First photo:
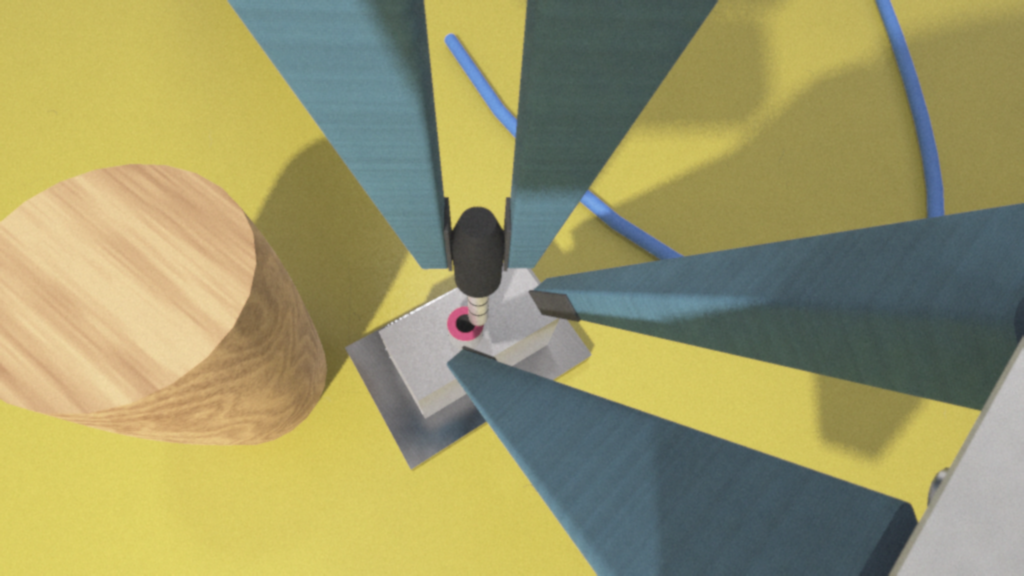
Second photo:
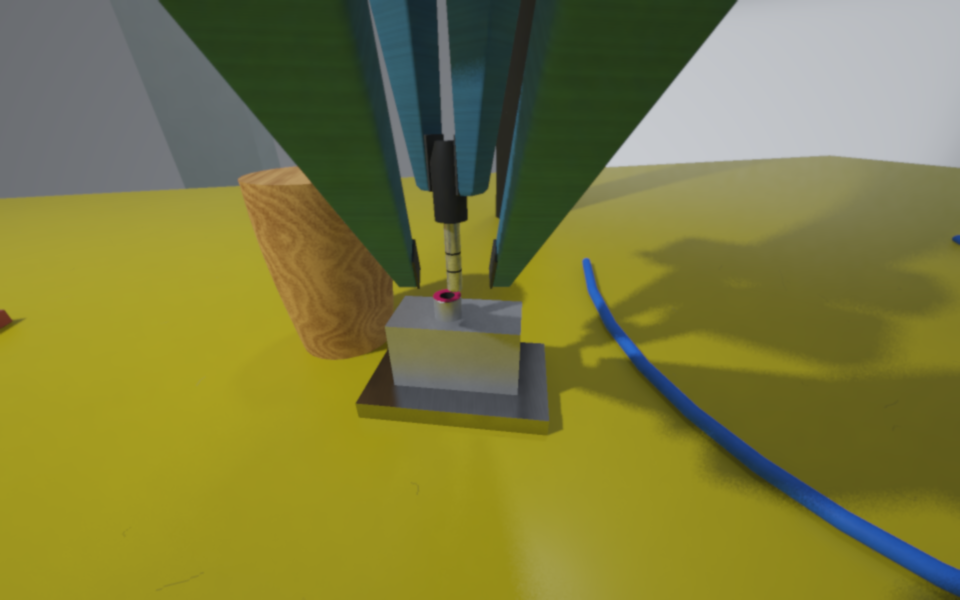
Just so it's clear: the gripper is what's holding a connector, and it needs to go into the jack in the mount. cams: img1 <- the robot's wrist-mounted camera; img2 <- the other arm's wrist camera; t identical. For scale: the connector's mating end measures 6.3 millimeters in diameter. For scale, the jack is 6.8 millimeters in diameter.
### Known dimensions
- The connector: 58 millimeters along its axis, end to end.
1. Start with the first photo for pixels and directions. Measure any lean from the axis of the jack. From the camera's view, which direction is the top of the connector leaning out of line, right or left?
Left

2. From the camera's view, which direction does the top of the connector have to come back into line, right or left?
Right

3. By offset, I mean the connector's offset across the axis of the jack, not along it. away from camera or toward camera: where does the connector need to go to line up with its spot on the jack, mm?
toward camera, 0.9 mm

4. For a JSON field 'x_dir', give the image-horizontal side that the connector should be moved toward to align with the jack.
left

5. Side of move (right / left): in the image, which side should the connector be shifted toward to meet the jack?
Left
